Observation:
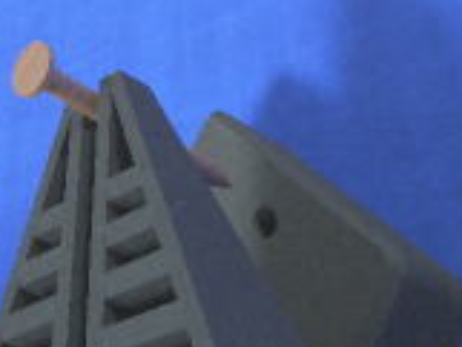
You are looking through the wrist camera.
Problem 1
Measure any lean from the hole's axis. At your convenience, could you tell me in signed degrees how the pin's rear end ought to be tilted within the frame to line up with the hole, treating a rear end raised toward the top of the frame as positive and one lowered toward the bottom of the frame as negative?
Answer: -2°

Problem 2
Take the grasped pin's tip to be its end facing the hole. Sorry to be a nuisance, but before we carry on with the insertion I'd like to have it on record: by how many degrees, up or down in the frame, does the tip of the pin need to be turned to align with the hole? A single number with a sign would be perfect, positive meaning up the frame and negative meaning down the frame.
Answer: +2°

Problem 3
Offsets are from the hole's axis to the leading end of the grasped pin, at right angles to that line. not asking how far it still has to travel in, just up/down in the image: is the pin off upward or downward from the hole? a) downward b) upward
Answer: b

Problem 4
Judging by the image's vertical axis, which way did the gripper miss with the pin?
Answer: Up

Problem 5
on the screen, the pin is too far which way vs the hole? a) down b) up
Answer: b
